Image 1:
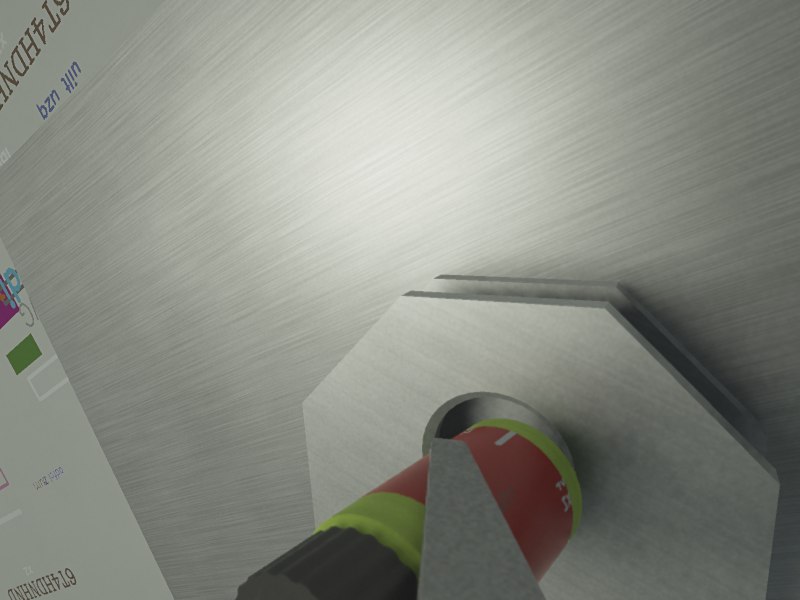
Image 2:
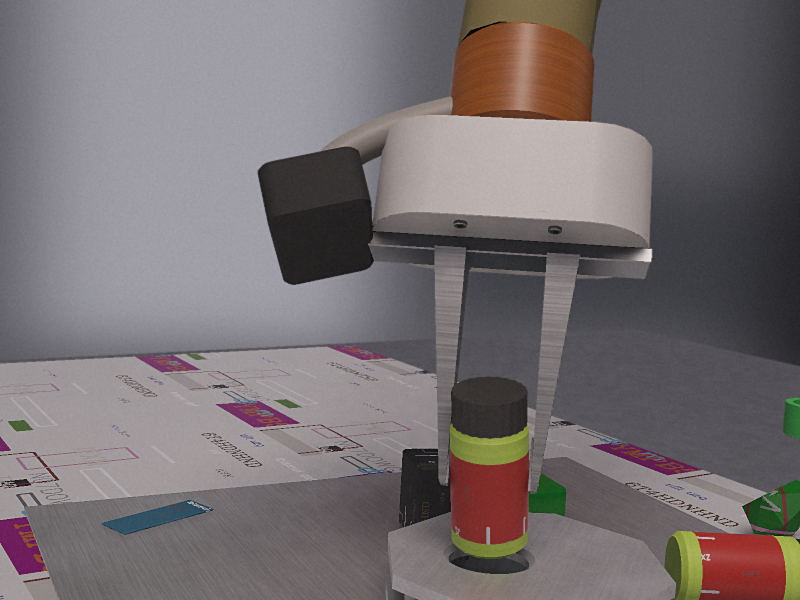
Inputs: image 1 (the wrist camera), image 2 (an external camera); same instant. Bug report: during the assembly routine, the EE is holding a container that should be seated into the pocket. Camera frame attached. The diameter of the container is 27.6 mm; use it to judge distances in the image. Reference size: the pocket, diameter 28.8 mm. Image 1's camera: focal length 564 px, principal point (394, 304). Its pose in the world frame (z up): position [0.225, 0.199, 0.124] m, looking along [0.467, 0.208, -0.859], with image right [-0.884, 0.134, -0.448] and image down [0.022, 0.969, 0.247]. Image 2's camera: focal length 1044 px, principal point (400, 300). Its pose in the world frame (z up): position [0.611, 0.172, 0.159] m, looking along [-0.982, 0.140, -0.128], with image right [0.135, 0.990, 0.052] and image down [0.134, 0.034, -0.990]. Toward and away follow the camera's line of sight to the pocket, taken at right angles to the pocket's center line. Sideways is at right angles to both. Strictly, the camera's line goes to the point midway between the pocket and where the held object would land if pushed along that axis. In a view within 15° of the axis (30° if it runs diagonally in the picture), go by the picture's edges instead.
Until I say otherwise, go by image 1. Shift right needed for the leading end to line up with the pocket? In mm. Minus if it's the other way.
-5.4
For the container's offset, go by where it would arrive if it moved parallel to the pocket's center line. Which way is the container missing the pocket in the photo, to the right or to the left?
It's missing it to the right.
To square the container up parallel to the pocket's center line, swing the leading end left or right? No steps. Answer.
Left
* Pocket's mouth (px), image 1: (494, 465)
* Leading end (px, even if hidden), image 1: (516, 482)
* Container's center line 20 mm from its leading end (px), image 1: (466, 528)
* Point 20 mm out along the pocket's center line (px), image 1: (460, 521)
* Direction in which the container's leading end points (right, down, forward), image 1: [0.60, -0.15, 0.79]
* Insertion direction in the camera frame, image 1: [0.45, -0.25, 0.86]
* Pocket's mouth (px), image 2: (489, 556)
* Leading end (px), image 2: (489, 541)
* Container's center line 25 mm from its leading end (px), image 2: (489, 479)
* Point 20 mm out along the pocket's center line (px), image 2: (492, 501)
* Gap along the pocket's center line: 3.4 mm
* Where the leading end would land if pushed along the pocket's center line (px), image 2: (489, 550)
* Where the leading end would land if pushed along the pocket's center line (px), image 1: (520, 474)
